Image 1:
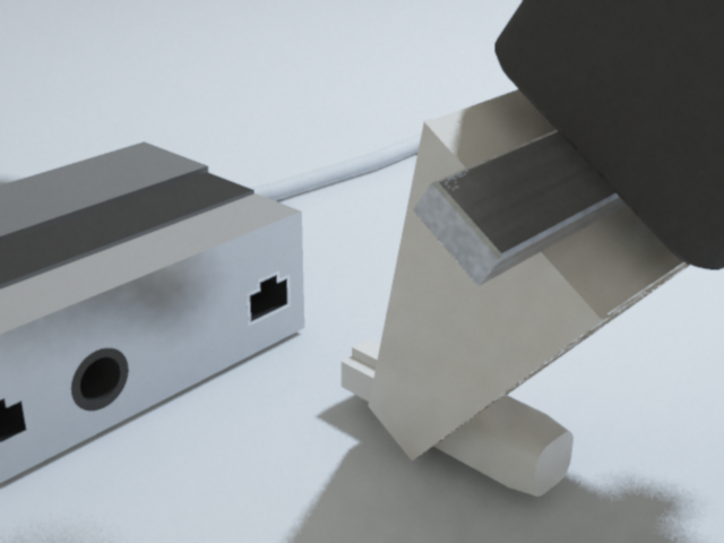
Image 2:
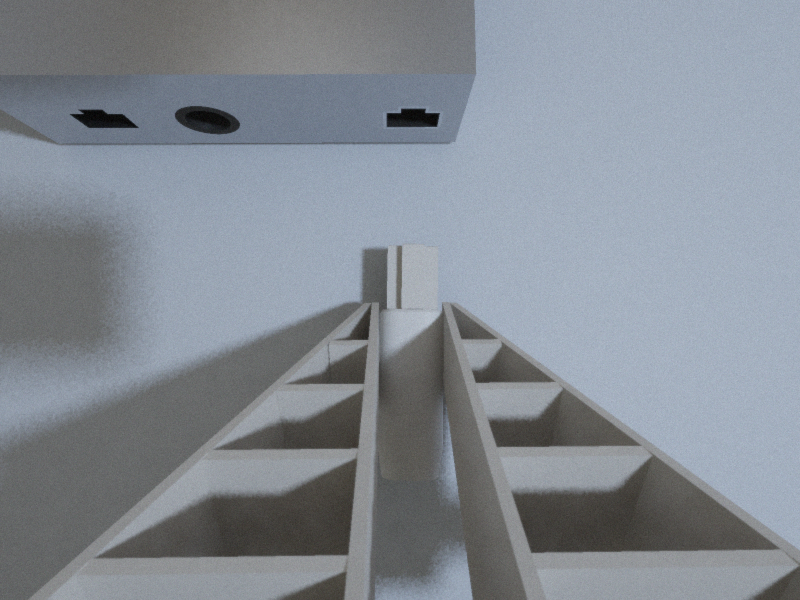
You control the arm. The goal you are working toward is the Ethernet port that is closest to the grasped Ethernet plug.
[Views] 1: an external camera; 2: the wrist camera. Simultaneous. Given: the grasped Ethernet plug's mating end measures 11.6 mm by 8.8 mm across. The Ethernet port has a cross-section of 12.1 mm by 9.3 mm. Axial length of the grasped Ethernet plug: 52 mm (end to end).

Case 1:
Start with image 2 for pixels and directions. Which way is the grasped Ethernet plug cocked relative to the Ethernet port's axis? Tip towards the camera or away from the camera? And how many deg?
0.0 deg
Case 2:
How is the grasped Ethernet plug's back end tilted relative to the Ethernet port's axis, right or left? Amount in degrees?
Left, 1.3 deg
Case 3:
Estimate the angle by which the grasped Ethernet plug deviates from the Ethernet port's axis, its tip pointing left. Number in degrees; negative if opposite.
-1.3
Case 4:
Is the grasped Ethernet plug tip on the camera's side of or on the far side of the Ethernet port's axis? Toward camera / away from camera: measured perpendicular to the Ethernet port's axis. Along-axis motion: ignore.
Far side
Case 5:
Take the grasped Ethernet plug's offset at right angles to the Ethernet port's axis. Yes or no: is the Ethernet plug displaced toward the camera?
No
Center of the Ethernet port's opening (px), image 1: x=269, y=299
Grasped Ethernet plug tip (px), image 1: x=358, y=363
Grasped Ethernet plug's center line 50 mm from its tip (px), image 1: x=545, y=459
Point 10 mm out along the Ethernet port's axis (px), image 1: x=298, y=313
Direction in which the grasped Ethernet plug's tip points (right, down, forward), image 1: [-0.72, -0.31, 0.61]
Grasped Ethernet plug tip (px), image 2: x=412, y=248
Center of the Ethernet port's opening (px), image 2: x=412, y=120
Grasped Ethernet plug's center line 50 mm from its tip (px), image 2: x=409, y=464
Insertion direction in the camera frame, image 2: [-0.01, -1.00, 0.09]
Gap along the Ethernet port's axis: 29 mm
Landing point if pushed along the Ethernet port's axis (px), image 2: x=411, y=130
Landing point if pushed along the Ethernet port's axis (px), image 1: x=269, y=320
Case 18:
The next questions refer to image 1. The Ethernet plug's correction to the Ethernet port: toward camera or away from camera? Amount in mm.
Toward camera, 3 mm.
